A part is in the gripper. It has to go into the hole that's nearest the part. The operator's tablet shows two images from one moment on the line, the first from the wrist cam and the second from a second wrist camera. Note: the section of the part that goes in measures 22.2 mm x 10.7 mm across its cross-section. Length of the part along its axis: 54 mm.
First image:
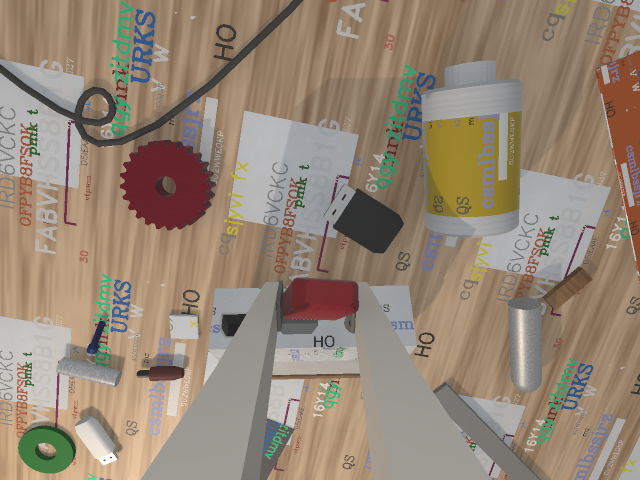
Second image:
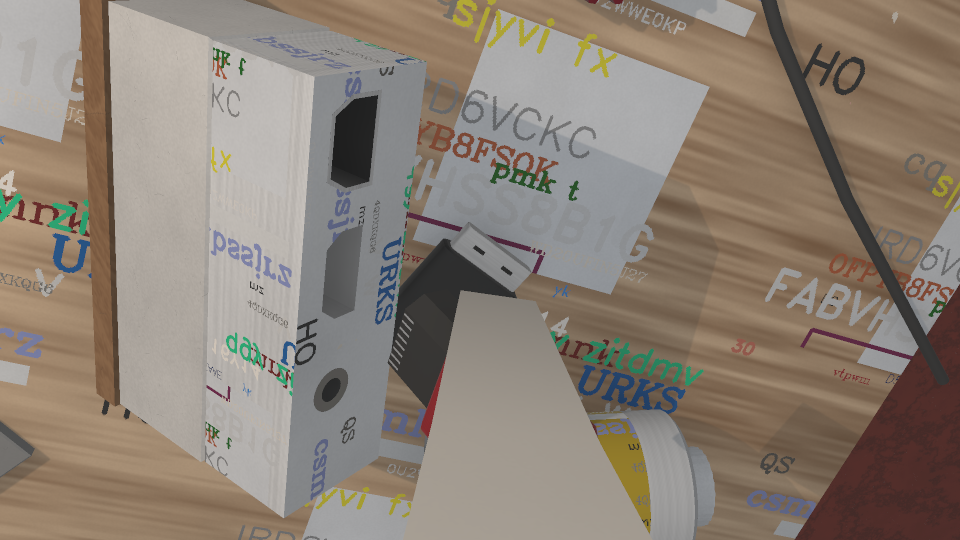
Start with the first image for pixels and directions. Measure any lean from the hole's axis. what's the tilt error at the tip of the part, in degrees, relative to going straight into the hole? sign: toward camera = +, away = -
-14.1°
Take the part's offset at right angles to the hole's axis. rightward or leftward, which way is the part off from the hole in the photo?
rightward
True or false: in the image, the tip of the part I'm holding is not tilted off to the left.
False
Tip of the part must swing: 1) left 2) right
2
